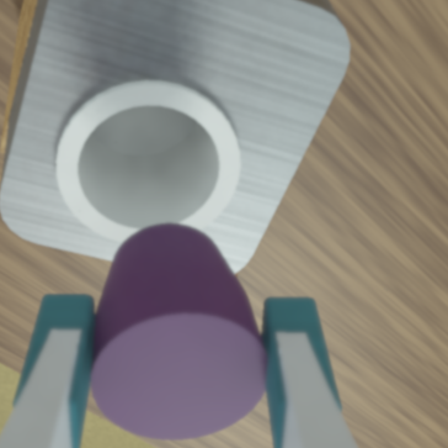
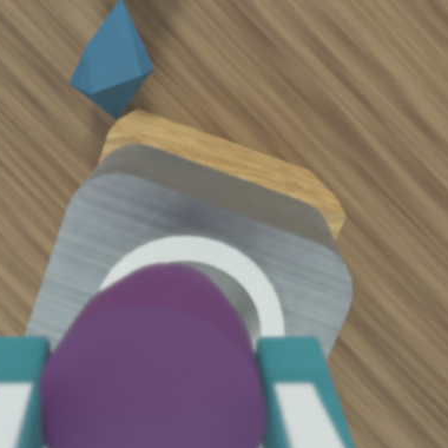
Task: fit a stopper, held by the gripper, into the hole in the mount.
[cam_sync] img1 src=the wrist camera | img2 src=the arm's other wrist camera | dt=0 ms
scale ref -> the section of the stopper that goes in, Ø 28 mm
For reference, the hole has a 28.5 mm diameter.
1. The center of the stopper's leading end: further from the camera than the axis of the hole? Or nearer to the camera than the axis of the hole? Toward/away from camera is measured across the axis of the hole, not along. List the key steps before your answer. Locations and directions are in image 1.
Image 1: leading end at (167, 269), hole at (149, 170)
Image 2: leading end at (167, 323), hole at (186, 331)
Let g be the gap along the axis, d the offset away from image 1's camera, and s the offset to the right in image 1
s ≈ 1.2 mm
In image 1 it looks 18.6 mm out along the axis: 0.53 g + 0.85 d - 0.01 s = 18.6
In image 2 it looks -0.8 mm out along the axis: 0.4 g - 0.9 d + 0.19 s = -0.8
Solving: g = 19.4 mm, d = 9.8 mm
Answer: further
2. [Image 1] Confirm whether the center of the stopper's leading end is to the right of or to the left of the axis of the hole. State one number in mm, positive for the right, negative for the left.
+1.2
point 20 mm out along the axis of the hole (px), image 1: (155, 229)
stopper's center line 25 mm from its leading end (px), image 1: (178, 360)
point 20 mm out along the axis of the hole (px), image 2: (179, 379)
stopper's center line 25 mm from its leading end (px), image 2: (153, 395)
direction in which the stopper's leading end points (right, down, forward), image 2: [0.10, -0.22, 0.97]
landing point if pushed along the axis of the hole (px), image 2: (175, 283)
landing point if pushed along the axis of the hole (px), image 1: (160, 210)
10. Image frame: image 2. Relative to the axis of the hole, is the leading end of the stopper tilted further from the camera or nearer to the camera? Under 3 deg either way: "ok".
ok
